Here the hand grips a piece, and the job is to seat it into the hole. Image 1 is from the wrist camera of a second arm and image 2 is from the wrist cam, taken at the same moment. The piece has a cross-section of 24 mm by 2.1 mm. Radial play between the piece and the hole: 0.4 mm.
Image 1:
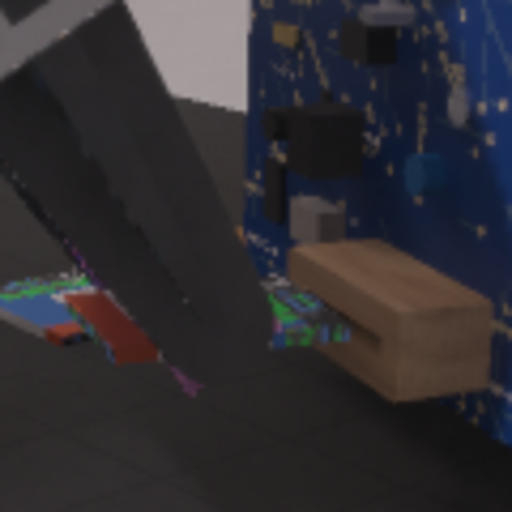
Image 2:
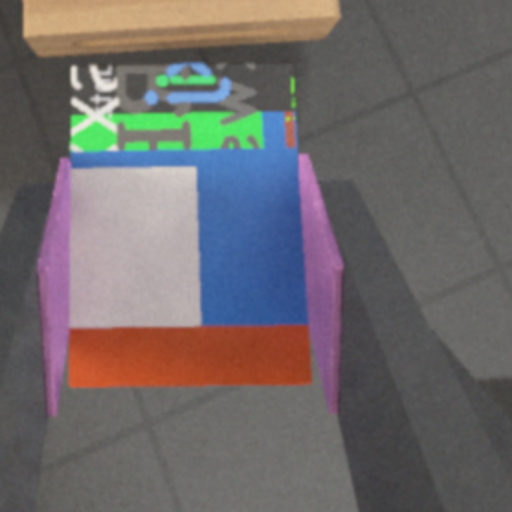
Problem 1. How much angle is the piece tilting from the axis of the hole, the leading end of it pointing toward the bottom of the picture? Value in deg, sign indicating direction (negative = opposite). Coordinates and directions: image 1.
+1
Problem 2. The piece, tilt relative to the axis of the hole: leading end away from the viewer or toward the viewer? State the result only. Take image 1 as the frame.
toward
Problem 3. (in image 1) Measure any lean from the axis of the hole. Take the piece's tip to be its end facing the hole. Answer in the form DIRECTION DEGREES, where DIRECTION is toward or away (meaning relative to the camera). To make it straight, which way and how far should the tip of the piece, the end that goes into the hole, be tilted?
away 2
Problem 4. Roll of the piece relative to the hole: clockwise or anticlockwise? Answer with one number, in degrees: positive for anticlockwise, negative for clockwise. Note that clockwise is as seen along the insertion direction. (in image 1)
0
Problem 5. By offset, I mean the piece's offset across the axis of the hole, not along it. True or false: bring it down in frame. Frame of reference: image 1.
True
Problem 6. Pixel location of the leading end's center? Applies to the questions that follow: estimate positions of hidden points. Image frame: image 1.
[315, 305]
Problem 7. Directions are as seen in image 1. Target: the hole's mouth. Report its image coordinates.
[339, 321]
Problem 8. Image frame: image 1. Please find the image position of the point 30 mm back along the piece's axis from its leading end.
[102, 326]
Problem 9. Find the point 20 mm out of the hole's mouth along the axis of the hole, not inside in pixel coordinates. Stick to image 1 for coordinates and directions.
[203, 336]
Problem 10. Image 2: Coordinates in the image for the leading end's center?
[181, 65]
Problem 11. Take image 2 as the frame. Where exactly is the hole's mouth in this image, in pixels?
[181, 37]
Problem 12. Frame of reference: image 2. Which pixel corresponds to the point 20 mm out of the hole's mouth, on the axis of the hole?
[194, 220]
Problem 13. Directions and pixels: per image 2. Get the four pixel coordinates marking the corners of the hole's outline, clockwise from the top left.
[71, 42], [291, 28], [288, 33], [74, 47]
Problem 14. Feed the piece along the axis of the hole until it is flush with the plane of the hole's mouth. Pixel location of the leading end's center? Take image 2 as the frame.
[179, 33]
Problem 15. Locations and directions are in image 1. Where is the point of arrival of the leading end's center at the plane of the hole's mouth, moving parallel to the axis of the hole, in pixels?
[339, 303]
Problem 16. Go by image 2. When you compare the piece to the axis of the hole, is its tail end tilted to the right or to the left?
left
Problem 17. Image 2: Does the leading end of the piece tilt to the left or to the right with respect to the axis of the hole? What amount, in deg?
right, 3 deg
